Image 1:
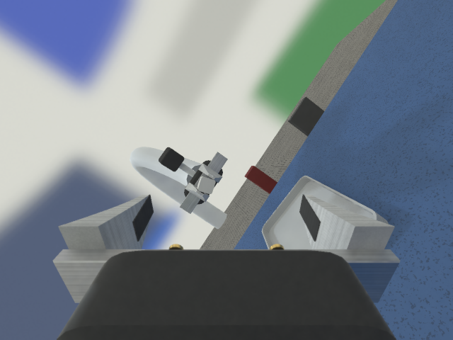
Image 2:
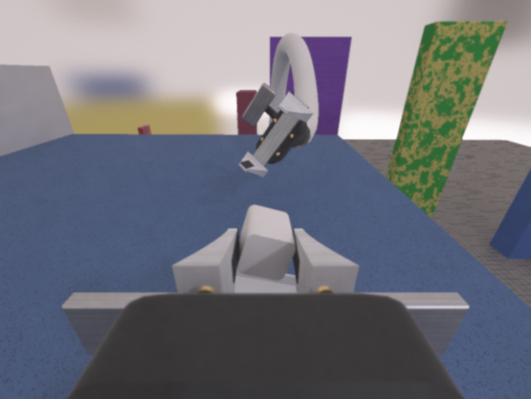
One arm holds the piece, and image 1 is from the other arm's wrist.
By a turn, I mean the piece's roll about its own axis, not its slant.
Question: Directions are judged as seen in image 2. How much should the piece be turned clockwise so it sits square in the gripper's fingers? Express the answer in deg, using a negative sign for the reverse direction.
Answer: -17
